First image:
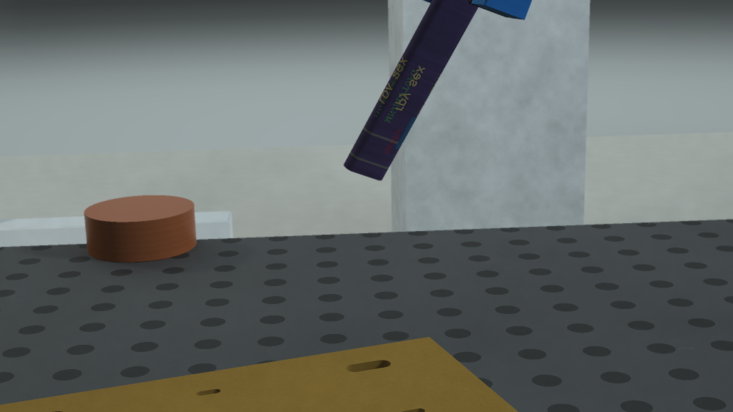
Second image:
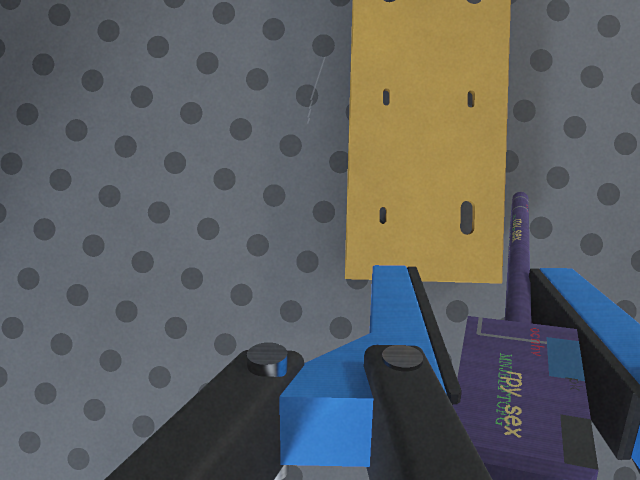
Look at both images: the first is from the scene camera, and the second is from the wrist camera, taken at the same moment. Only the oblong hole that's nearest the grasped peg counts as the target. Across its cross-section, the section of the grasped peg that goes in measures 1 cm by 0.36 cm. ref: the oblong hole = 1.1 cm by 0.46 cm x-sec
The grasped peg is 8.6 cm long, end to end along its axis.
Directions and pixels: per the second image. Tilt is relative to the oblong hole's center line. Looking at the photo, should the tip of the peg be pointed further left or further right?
It should be pointed further left.
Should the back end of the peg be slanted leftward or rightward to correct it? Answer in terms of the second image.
It should be slanted rightward.
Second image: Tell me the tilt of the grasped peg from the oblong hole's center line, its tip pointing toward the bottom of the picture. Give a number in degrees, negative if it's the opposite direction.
-23
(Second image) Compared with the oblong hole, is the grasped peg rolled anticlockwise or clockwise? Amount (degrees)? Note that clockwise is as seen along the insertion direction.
Anticlockwise, 1°
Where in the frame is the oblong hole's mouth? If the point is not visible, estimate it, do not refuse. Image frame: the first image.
(368, 365)
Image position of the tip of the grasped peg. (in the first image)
(362, 172)
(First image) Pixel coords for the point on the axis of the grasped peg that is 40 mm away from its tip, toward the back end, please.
(449, 15)
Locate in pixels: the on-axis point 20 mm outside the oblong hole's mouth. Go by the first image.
(366, 285)
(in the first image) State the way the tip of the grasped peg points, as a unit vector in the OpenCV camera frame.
[-0.46, 0.82, 0.35]
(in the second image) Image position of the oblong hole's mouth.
(467, 217)
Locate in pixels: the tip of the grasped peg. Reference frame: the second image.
(519, 211)
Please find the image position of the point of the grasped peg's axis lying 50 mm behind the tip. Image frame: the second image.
(516, 323)
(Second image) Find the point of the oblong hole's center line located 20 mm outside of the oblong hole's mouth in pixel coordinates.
(485, 215)
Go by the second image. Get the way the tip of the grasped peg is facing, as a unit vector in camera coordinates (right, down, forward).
[0.32, -0.40, 0.86]
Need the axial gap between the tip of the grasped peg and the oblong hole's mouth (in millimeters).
46.6 mm
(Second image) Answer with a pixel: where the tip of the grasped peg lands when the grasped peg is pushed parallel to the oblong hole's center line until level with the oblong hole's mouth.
(468, 217)
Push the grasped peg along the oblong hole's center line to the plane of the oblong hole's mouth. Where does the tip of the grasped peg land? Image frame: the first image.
(367, 365)
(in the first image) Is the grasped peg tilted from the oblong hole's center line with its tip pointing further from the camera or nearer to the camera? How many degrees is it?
Further, 9°
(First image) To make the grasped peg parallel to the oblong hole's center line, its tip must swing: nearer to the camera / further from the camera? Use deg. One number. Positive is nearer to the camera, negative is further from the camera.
9
